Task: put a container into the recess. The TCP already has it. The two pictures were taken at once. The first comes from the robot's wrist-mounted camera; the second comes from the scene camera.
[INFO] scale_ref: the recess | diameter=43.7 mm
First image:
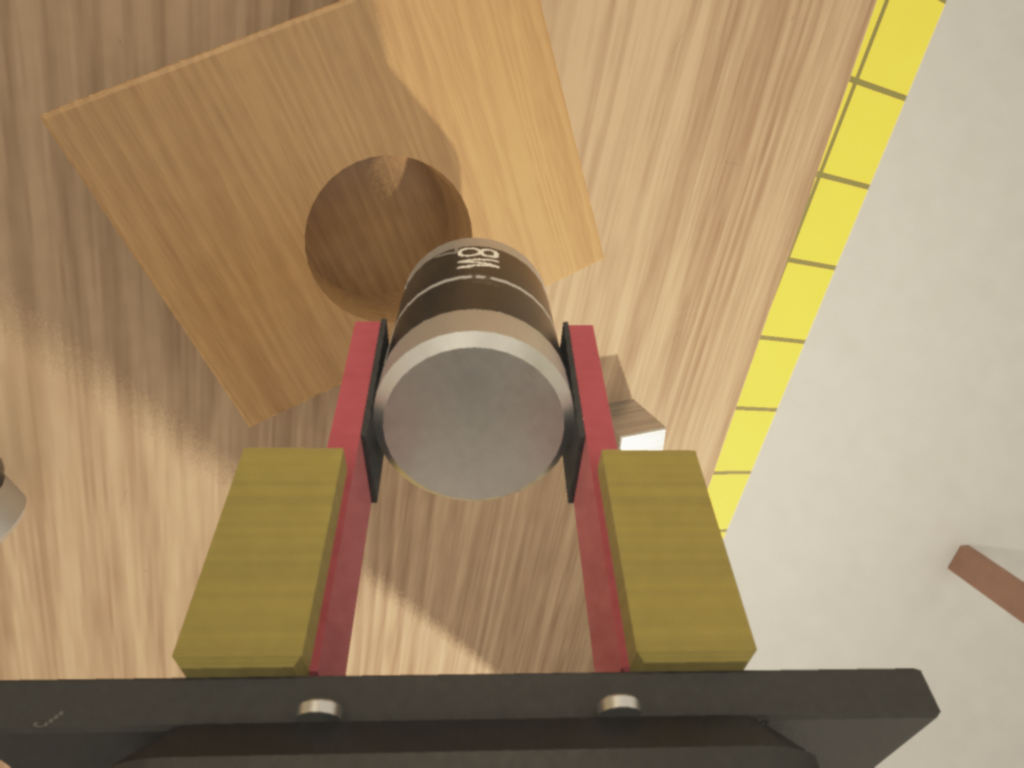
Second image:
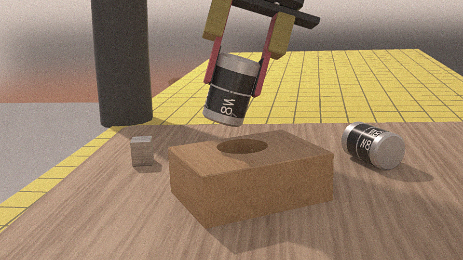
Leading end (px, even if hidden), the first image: (475, 305)
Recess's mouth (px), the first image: (392, 243)
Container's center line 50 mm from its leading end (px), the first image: (474, 410)
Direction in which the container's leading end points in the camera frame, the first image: [-0.04, -0.49, 0.87]
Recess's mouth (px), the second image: (242, 146)
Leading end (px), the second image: (221, 120)
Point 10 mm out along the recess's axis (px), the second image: (241, 134)
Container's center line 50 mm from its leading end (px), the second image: (238, 64)
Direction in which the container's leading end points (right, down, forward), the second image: [-0.28, 0.94, 0.19]
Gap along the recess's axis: 20 mm
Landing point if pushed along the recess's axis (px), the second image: (222, 143)
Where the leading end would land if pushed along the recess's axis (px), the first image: (452, 281)
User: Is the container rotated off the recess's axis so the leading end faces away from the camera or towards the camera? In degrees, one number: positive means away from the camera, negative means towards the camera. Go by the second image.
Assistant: -3.6
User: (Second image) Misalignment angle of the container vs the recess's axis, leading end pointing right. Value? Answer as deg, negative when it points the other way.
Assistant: -18.6
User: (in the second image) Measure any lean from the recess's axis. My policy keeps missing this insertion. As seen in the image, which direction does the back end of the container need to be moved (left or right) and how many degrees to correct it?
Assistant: Left, 18.6 degrees
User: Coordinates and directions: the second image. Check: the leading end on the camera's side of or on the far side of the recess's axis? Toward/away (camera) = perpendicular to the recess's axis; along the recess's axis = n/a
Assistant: Far side
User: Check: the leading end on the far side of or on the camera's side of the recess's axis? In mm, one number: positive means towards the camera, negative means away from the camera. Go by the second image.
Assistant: -11
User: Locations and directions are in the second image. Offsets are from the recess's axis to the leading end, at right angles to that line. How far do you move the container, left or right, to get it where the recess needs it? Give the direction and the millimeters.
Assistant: 17 mm right
